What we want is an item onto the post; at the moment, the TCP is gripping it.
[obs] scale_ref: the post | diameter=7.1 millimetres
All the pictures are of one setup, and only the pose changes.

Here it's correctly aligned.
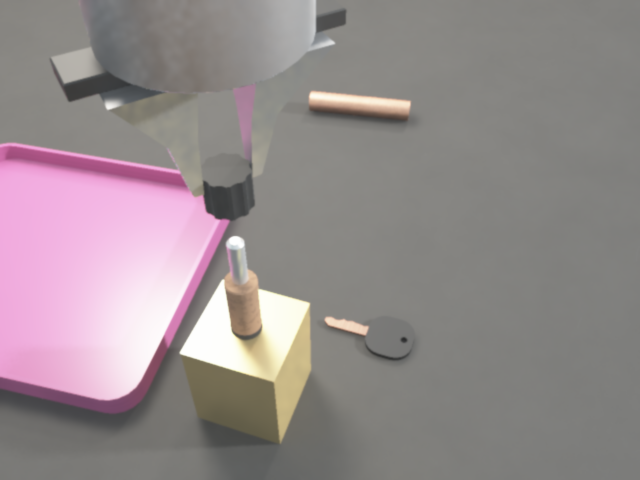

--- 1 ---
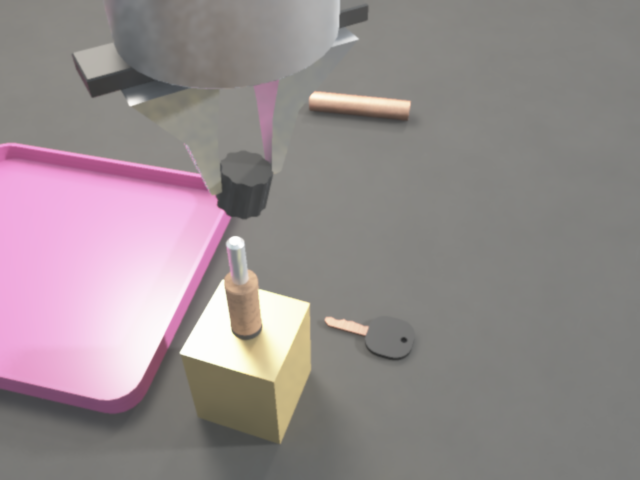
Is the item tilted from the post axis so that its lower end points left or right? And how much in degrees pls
12° left

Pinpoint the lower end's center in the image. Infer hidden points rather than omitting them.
[240, 201]

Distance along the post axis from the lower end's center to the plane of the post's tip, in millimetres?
22.6 mm

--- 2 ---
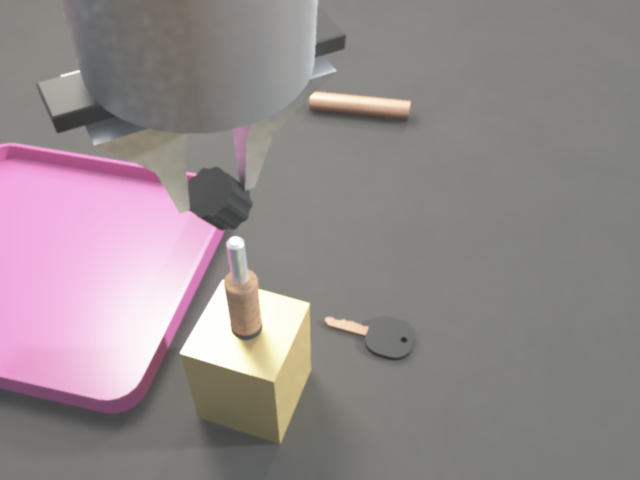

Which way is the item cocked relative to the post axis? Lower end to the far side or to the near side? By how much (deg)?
23° to the far side

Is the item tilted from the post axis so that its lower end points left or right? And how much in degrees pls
24° right

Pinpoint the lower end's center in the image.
[229, 206]

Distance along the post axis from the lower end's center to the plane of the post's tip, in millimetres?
21.1 mm

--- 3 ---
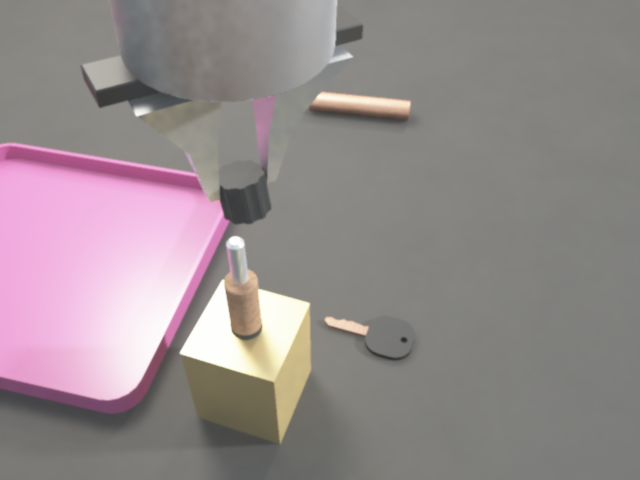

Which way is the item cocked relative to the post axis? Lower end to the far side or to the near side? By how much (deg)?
7° to the near side

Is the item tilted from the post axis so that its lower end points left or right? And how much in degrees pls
6° right

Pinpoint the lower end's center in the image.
[247, 209]

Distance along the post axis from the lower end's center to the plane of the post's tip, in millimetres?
14.0 mm

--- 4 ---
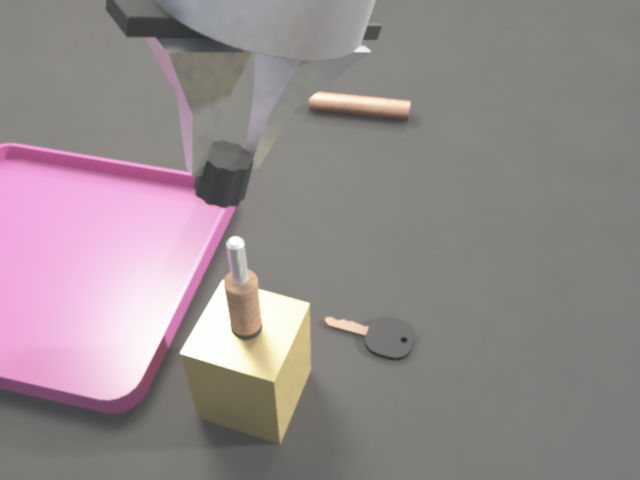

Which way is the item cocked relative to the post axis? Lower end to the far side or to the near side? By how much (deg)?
5° to the near side

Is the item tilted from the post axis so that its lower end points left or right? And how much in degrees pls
17° left

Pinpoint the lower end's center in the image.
[219, 192]

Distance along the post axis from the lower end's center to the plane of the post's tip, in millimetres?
26.0 mm

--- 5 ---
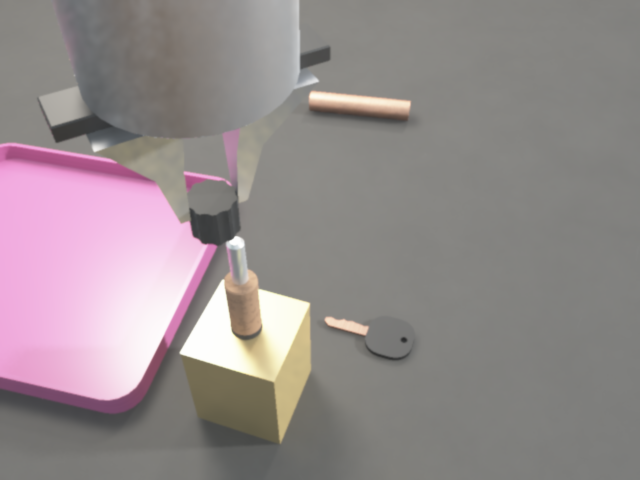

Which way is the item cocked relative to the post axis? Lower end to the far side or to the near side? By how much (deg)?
2° to the far side

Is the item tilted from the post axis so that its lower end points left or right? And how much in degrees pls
0°

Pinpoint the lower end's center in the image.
[216, 227]

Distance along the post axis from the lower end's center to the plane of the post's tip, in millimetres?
10.9 mm
